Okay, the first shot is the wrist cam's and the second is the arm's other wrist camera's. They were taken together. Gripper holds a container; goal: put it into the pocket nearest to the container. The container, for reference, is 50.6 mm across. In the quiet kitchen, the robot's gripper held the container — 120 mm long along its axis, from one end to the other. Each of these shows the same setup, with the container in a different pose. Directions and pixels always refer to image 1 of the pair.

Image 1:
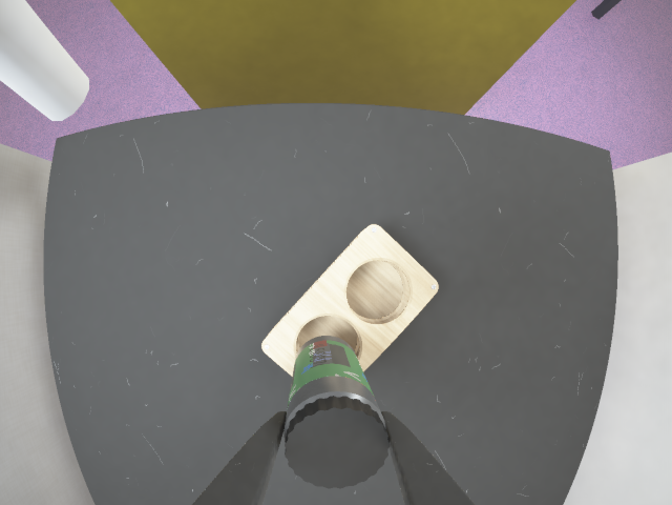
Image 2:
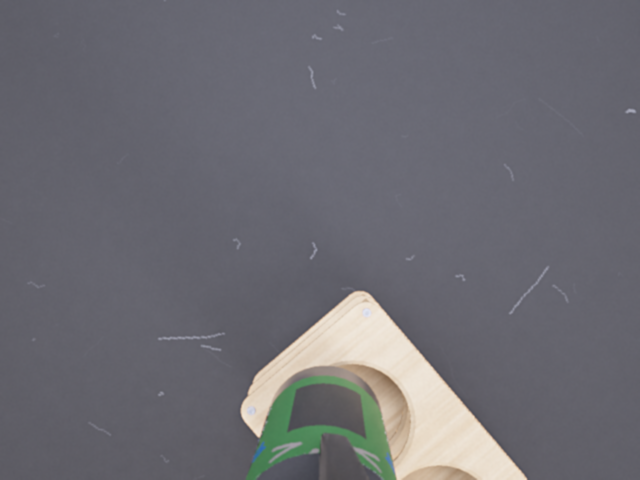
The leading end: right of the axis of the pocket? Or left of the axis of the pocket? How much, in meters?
0.0015 m left
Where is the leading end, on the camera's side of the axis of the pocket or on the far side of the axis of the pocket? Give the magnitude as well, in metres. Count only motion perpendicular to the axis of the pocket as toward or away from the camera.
0.0129 m to the far side
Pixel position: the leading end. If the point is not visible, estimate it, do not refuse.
x=326, y=364
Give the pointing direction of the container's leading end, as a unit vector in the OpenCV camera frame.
[-0.07, -0.02, 1.00]

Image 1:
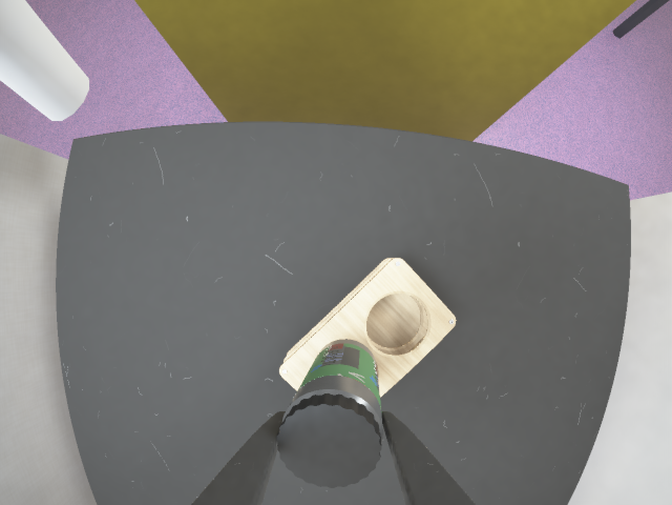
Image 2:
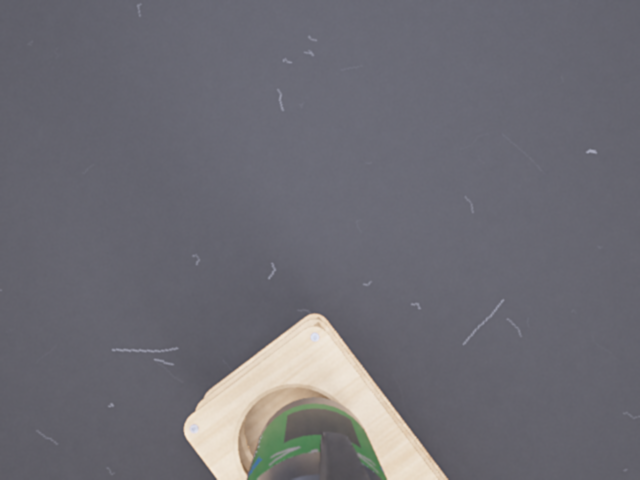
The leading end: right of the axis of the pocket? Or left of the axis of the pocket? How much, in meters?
0.0012 m right
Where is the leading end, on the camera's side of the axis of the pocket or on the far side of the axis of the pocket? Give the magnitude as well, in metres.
0.0085 m to the camera's side
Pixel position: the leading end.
x=345, y=368
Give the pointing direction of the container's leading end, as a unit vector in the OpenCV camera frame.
[0.10, 0.02, 0.99]
